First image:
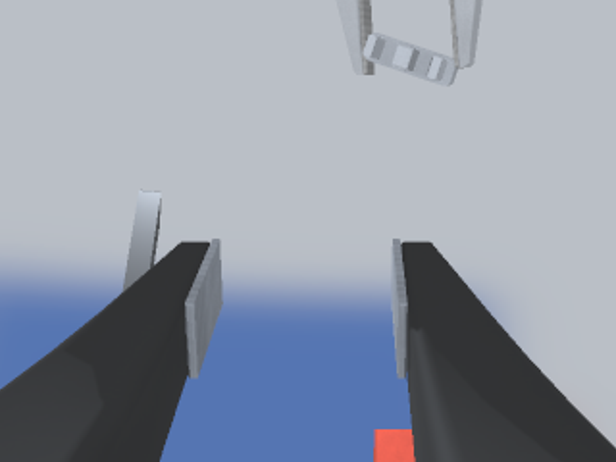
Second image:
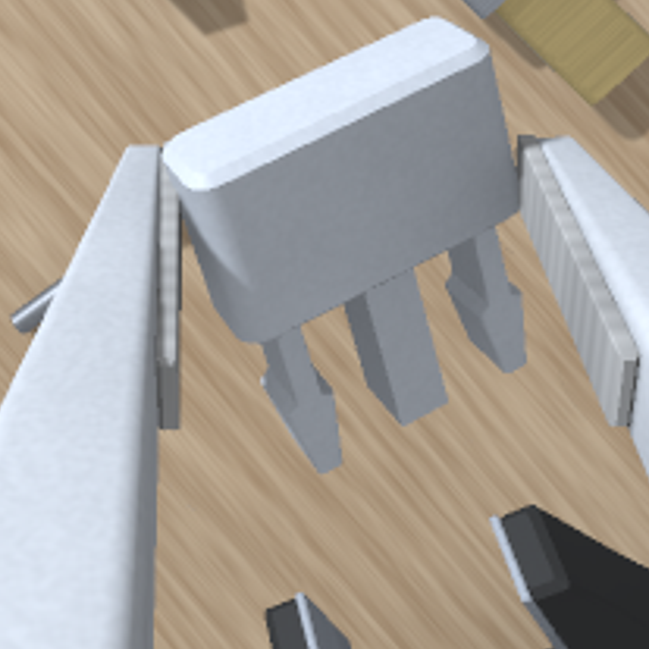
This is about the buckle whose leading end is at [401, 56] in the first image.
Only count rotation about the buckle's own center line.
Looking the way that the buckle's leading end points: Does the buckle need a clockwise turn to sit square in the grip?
Yes

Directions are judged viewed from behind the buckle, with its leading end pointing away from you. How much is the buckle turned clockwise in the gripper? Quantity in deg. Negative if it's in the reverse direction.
-23

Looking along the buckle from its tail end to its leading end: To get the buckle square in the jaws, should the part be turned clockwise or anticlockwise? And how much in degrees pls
Clockwise, 23 degrees

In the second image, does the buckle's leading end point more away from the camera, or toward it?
Away
